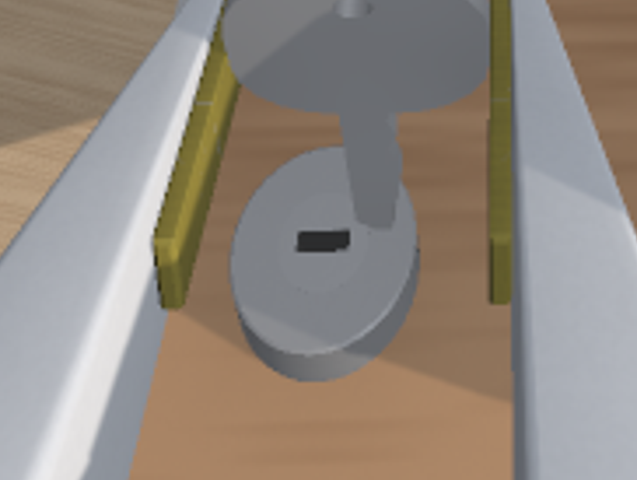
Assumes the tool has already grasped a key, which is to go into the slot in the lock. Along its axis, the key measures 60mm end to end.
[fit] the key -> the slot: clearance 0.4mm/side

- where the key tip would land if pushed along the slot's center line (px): (391, 281)
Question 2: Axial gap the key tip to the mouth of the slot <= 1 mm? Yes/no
no
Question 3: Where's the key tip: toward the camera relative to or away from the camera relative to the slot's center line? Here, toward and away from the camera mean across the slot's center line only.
toward
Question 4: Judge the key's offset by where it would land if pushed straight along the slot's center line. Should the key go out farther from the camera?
Yes
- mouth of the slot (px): (323, 241)
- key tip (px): (383, 221)
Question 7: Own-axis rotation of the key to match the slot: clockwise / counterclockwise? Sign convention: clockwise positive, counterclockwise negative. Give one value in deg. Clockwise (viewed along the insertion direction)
0
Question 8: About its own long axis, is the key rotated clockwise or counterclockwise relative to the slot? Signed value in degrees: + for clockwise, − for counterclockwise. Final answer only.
0
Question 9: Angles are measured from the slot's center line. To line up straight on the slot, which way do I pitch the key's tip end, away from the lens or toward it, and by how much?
Toward the lens, 5°
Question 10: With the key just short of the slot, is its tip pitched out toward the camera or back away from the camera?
Back away from the camera
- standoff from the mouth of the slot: 15.5 mm
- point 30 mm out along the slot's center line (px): (300, 119)
